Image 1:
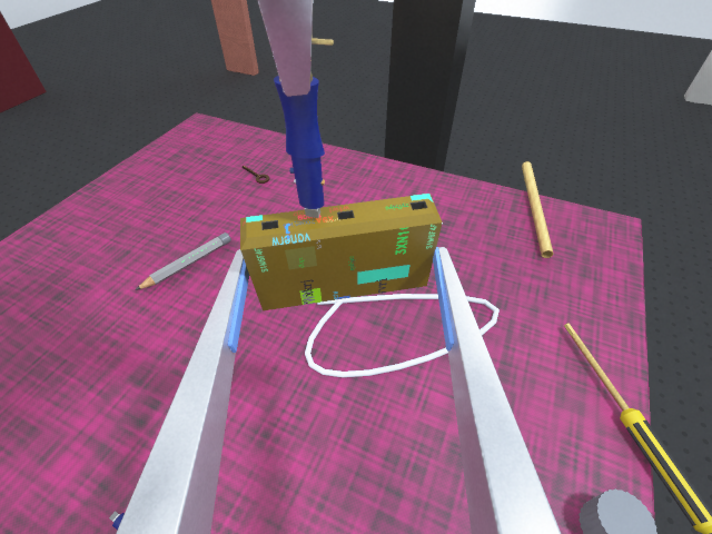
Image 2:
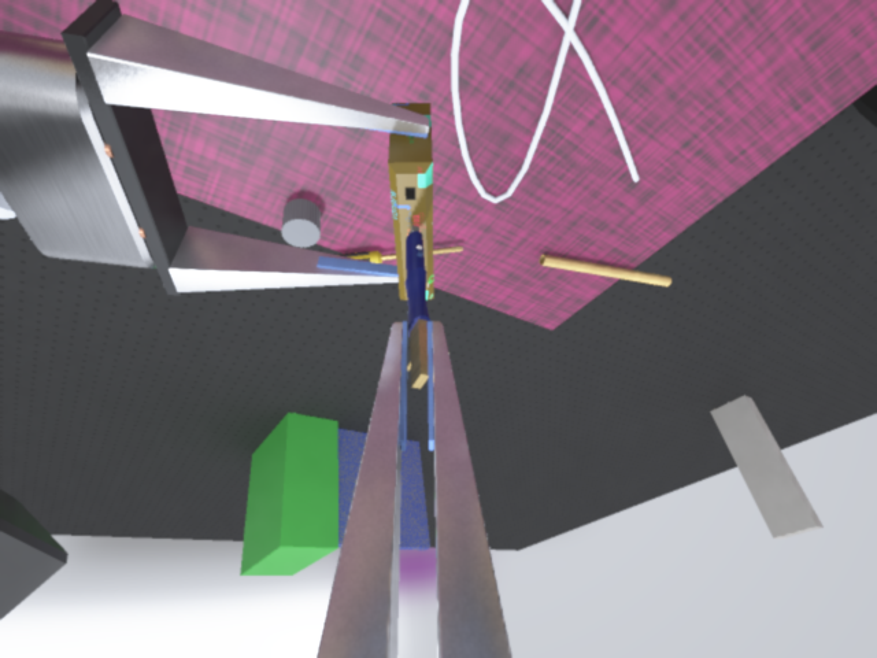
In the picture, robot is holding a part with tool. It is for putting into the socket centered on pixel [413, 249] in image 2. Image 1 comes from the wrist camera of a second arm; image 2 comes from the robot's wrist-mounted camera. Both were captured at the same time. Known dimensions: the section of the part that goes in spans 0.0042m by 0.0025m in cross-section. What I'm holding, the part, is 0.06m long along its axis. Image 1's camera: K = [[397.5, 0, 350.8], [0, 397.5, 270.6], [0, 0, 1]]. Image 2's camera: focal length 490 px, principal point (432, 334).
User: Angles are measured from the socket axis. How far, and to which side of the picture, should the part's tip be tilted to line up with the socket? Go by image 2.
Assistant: 1.8° to the right

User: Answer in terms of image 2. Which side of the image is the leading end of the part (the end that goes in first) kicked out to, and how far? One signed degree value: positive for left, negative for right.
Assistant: 1.8°

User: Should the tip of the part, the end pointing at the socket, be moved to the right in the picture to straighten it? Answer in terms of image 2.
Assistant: Yes

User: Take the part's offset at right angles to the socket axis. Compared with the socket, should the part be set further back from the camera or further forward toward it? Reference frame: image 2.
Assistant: Further back

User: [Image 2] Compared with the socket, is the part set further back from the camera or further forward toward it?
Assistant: Further forward

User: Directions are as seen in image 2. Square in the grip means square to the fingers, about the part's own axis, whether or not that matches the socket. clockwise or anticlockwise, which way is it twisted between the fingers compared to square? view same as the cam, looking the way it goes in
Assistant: clockwise

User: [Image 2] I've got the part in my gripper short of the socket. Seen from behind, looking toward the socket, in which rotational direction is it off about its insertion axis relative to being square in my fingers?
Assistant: Clockwise

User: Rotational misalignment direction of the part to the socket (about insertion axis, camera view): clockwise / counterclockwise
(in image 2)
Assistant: clockwise
